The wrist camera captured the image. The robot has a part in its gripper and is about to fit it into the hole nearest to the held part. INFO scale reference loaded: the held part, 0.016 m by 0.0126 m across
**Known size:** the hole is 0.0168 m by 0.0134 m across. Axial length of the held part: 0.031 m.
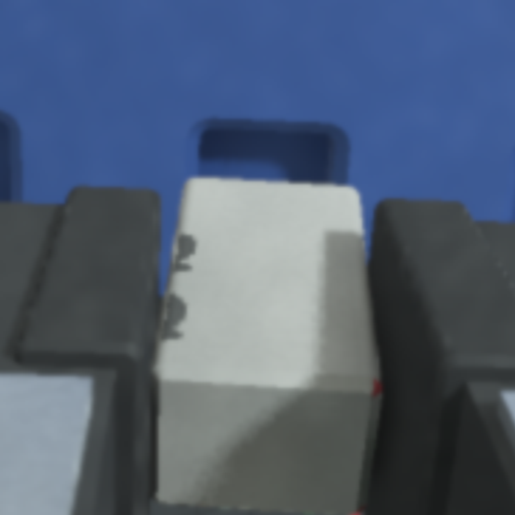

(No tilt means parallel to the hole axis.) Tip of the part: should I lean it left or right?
Left.
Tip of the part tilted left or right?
Right
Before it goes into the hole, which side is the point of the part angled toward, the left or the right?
It's angled toward the right.
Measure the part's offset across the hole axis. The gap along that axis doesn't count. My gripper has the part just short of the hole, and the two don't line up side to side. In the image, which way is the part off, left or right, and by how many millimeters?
Left, 0.8 mm
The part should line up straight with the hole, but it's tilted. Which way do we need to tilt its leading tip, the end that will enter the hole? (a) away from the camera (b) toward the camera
a
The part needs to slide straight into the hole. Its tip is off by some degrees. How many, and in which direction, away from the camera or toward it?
8.8 degrees, toward the camera.
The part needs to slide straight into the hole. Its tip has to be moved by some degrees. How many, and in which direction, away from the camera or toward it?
8.8 degrees, away from the camera.
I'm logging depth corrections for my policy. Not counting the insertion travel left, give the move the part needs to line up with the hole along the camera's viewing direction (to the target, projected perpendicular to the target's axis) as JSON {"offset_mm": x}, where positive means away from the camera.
{"offset_mm": 4.9}
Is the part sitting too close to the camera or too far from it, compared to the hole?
Too close
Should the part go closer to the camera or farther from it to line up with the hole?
Farther
